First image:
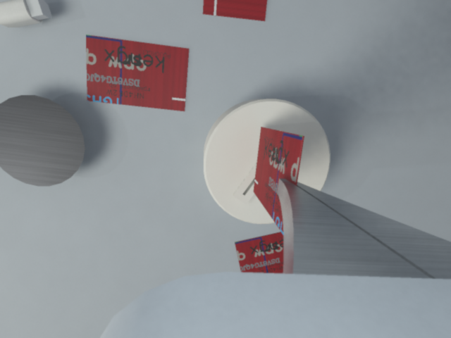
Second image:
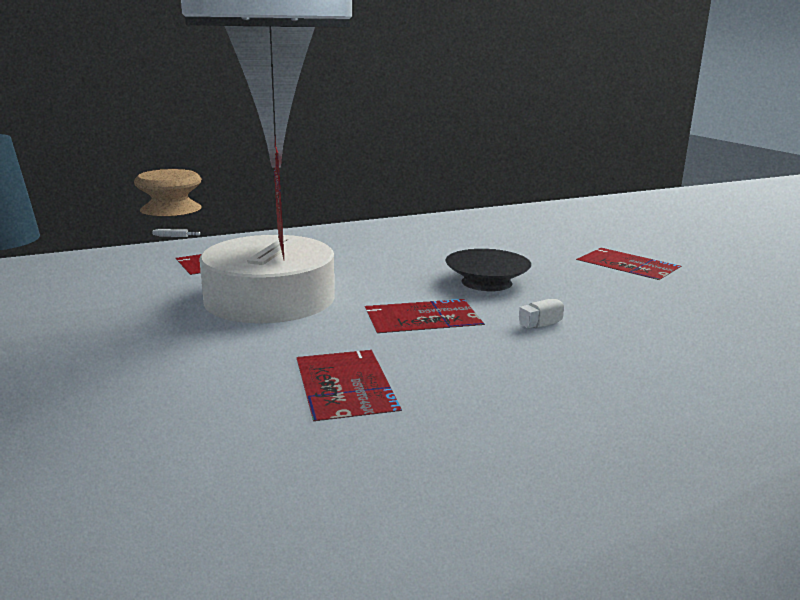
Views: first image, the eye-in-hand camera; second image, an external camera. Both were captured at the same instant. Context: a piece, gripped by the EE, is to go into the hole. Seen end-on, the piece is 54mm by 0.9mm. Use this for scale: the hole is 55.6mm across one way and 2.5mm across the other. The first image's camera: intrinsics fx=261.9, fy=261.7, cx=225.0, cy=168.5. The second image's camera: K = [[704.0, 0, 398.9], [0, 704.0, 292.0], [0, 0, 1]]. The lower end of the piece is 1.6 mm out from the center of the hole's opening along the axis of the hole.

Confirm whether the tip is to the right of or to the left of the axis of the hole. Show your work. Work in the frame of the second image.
Tip at (281,248), hole at (273,248)
Gap along the axis ≈ 1.6 mm
Pushed straight in, it lands at (281,250)
Its miss has a component of 7.9 px right
Scale that way ≈ 1.23 px/mm
Offset = 7.9 / 1.23 = 6.4 mm
So: Right

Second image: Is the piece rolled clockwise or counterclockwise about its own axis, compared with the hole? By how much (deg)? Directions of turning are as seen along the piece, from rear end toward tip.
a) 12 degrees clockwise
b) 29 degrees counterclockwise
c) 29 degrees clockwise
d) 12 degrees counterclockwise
b

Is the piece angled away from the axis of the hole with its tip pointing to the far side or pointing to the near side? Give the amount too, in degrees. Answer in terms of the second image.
3 degrees to the far side

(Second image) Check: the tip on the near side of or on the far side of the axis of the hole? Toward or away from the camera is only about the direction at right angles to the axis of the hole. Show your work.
The second image: tip at (281,248), hole at (273,248)
The first image: tip at (257,160), hole at (263,168)
Let g be the gap along the axis, d the offset away from the second image's camera, and s the offset to the right in the second image
s ≈ 6.5 mm
In the second image it looks -0.5 mm out along the axis: 0.95 g + 0.3 d = -0.5
In the first image it looks 1.0 mm across the axis (right is positive): -0.76 d - 0.65 s = 1.0
Solving: g = 1.6 mm, d = -6.9 mm
So: Near side

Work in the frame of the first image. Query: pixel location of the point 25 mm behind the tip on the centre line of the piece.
(265,166)

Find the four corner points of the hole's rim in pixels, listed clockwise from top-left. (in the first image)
(282,140), (284,142), (244,195), (242,194)

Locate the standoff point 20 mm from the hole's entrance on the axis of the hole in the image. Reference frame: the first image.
(268,175)

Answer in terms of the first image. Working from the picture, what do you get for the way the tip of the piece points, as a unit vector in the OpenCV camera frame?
[-0.10, -0.21, 0.97]

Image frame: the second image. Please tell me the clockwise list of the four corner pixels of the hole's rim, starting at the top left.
(256,258), (286,239), (288,239), (259,258)

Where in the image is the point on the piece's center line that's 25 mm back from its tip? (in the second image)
(279,220)

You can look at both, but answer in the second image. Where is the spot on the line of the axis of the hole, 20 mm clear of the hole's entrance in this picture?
(272,225)

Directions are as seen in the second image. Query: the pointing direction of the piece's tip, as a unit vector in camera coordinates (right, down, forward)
[-0.01, 0.91, 0.41]

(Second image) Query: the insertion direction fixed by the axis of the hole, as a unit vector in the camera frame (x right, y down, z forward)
[-0.01, 0.93, 0.36]

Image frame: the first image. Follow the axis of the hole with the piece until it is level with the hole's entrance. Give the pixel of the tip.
(257,159)

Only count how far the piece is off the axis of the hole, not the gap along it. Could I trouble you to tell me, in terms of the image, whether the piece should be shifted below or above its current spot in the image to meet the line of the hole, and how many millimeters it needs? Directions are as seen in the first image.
Below, 7.7 mm

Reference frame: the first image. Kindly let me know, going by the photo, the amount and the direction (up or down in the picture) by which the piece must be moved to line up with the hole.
Down, 7.7 mm
